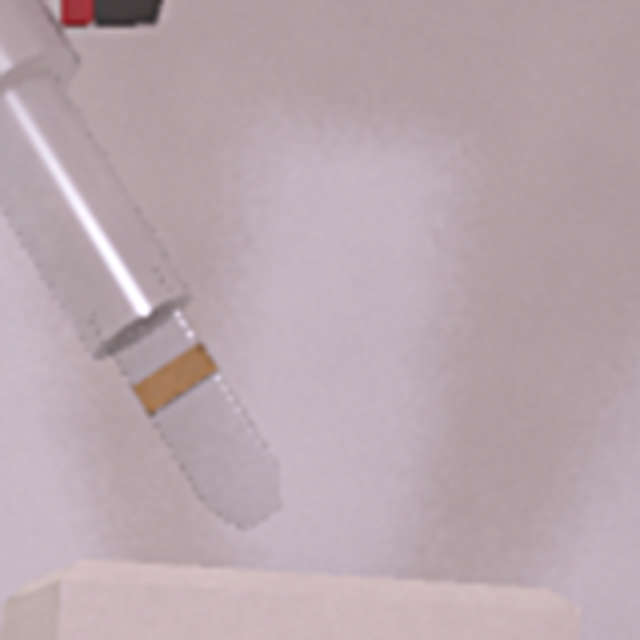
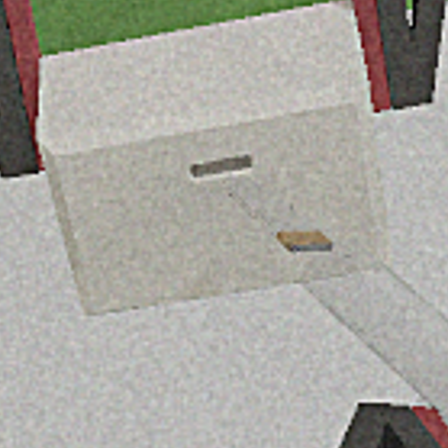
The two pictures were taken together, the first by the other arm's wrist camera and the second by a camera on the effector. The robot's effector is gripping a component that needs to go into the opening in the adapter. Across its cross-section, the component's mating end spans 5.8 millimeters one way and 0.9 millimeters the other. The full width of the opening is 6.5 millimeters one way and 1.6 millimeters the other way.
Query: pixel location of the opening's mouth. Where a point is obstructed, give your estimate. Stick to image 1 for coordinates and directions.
[276, 579]

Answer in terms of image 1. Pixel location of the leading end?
[262, 519]

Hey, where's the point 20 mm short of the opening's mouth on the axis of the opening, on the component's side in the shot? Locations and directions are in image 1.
[290, 296]

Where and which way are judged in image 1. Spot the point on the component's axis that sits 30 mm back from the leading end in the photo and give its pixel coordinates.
[45, 171]

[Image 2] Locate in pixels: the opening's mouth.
[221, 168]

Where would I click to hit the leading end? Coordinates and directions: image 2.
[235, 178]

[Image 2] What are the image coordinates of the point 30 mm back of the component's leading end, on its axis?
[424, 348]

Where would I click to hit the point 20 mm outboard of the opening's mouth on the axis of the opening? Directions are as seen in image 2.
[230, 282]

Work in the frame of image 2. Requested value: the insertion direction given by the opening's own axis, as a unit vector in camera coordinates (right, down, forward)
[0.07, -0.62, 0.78]

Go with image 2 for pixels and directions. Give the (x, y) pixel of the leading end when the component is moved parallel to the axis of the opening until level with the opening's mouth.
[233, 157]

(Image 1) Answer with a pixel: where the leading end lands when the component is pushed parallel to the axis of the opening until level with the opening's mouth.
[260, 576]

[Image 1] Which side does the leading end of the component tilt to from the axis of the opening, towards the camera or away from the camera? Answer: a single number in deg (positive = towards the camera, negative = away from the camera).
+3

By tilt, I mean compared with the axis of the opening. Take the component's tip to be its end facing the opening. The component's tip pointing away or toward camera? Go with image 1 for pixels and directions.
toward

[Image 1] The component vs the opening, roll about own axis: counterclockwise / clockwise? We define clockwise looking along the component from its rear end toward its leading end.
Clockwise

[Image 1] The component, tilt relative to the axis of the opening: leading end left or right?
Right

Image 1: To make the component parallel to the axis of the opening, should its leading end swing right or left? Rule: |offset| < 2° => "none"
Left

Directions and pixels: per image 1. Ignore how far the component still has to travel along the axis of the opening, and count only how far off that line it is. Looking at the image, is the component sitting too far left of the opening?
Yes

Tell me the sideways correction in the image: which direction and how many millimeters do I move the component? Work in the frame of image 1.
Right, 1 mm

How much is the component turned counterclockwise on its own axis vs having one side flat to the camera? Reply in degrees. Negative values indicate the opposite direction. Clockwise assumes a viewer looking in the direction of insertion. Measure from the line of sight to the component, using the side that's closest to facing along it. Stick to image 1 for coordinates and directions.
-14

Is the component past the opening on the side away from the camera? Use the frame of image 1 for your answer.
No

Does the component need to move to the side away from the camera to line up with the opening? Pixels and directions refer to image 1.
Yes
